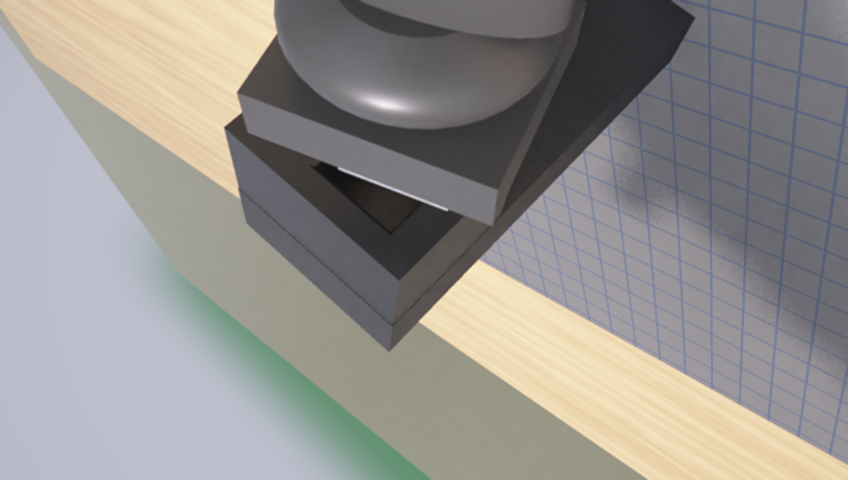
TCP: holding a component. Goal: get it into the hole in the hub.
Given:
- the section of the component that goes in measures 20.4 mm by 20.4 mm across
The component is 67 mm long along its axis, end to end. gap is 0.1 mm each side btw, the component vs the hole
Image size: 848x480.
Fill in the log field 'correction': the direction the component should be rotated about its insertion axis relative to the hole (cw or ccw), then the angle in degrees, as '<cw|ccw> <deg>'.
cw 18

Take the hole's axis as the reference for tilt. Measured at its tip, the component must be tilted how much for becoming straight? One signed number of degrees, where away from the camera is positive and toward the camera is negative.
+4°

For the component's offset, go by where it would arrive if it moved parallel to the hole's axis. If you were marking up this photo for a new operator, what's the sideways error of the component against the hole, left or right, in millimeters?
Right, 5.1 mm

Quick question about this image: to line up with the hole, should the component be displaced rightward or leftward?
It should be displaced leftward.

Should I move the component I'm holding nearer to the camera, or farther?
I should move it farther.

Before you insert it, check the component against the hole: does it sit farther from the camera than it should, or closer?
Closer

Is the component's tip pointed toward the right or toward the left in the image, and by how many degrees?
Toward the right, 4°

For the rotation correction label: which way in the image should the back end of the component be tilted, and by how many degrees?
Right, 4°

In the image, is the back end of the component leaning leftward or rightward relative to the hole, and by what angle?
Leftward, 4°
